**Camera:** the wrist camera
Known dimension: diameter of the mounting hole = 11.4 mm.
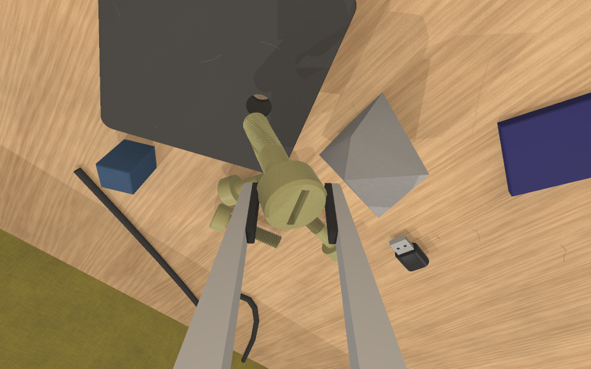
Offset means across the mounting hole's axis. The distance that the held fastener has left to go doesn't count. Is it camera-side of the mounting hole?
Yes.
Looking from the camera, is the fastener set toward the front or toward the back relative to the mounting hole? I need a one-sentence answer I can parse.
It is set toward the front.
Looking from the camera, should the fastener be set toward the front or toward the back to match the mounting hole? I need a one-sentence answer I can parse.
It should be set toward the back.
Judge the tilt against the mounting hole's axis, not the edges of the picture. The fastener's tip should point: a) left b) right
b
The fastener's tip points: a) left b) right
a
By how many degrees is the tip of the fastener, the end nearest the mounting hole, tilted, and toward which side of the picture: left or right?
19° to the left
